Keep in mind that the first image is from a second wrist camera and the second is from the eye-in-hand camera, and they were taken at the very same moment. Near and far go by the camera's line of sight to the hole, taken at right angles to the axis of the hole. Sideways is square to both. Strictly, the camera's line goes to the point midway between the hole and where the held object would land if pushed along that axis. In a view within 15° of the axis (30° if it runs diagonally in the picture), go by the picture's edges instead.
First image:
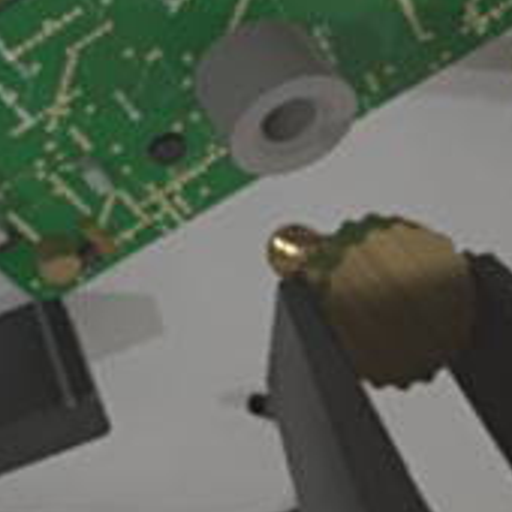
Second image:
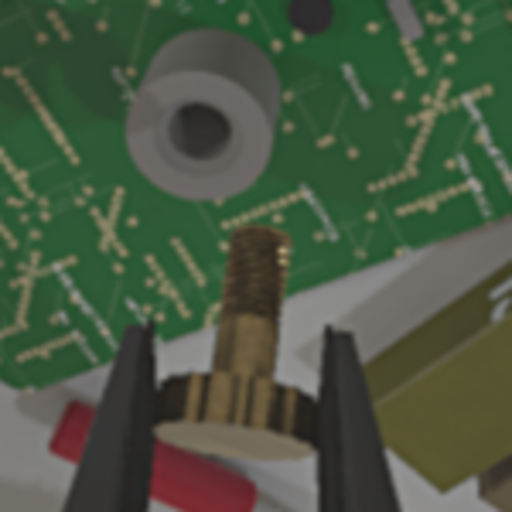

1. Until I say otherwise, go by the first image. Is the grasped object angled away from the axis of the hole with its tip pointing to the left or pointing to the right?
left
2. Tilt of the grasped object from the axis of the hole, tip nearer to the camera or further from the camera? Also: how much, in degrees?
further, 31°
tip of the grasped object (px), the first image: [291, 250]
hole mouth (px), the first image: [293, 128]
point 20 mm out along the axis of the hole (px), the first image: [358, 221]
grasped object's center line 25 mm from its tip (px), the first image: [397, 305]
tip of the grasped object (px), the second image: [261, 235]
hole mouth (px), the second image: [198, 137]
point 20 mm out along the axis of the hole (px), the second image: [173, 211]
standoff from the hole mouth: 22.8 mm
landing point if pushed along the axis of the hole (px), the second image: [278, 148]
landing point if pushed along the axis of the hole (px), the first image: [224, 139]
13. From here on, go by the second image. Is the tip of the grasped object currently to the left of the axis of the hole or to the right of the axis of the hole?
right
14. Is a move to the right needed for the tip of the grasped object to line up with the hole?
no
